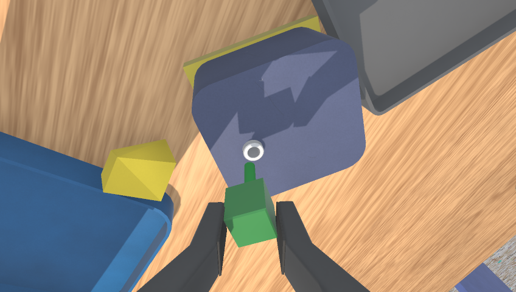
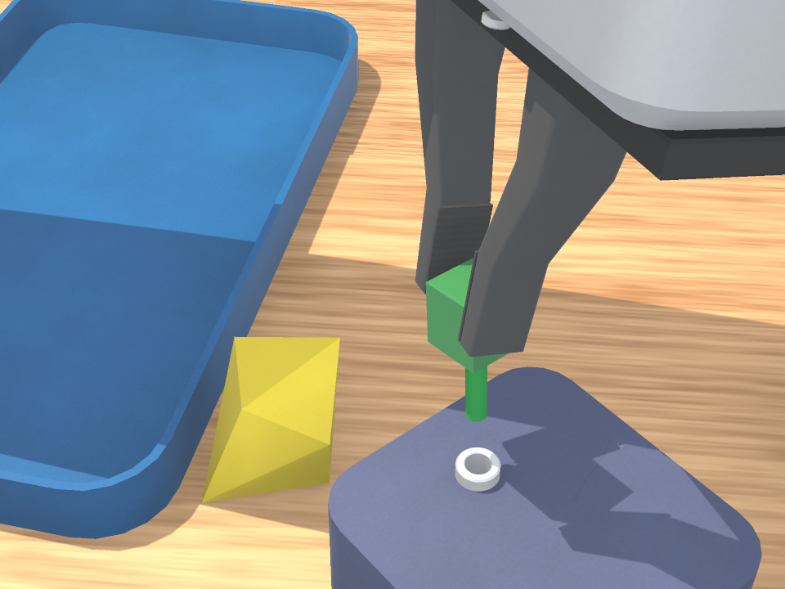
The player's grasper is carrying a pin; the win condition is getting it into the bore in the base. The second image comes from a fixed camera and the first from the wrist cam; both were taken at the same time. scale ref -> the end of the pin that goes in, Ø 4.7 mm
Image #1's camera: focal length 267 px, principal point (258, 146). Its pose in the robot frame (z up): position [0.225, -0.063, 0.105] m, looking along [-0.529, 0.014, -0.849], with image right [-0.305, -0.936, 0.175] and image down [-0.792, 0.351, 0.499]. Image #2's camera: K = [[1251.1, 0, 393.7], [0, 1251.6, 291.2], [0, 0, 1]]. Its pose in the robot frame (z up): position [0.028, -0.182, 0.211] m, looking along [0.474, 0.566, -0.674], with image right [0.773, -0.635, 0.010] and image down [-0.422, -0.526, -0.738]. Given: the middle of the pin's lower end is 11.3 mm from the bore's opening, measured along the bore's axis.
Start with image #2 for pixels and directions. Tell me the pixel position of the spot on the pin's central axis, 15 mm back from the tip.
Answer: (476, 361)

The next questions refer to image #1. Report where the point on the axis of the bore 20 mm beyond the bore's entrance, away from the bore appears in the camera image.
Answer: (261, 178)

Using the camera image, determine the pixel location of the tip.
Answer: (249, 165)

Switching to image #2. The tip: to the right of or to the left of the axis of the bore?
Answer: left

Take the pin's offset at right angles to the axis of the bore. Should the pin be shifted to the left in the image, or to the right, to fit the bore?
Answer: It should be shifted to the right.

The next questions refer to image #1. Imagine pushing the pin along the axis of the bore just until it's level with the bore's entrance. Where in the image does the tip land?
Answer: (246, 152)

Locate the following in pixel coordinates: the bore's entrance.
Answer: (253, 152)

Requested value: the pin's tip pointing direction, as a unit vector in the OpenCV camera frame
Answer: [-0.04, -0.51, 0.86]

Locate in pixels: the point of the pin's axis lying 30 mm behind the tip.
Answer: (251, 217)

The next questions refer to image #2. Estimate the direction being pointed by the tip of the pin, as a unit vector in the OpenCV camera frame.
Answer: [0.04, 0.81, 0.58]

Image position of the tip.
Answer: (476, 416)

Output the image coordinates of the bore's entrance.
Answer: (478, 463)

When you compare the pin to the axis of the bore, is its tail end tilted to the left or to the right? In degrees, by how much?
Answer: left, 3.9°

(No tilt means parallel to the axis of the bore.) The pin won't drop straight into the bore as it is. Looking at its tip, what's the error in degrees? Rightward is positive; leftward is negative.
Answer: +3.9°

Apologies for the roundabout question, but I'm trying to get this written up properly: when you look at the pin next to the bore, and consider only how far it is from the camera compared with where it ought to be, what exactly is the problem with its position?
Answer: It's too far from the camera

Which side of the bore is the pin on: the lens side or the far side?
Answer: the far side

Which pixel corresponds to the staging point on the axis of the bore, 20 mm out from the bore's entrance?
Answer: (483, 401)

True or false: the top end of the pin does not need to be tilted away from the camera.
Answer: True

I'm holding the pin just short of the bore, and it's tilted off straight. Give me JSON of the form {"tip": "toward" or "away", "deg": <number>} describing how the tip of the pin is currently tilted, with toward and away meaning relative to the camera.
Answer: {"tip": "toward", "deg": 6.4}

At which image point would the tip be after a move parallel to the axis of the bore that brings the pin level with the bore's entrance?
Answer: (473, 450)

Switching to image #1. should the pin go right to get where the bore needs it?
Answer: yes

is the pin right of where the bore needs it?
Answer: no
